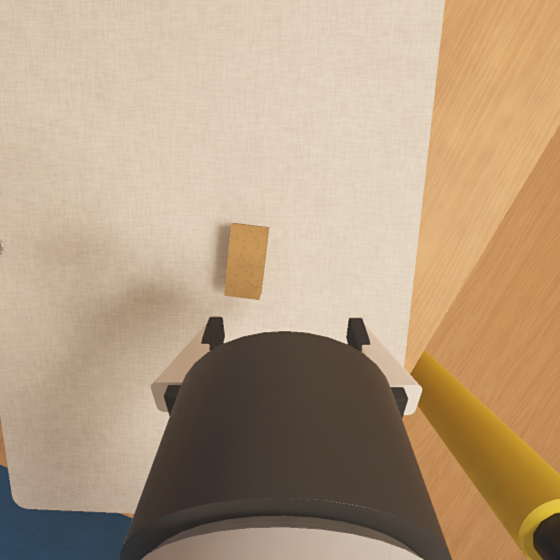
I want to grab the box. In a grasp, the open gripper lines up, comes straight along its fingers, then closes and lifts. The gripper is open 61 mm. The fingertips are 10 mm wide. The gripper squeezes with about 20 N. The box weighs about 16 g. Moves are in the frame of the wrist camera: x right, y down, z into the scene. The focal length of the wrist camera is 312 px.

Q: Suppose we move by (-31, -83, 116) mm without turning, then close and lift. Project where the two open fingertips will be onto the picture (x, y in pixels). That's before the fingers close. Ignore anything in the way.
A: (212, 211) and (282, 211)

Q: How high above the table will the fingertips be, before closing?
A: 24 mm

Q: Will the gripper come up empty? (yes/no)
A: yes
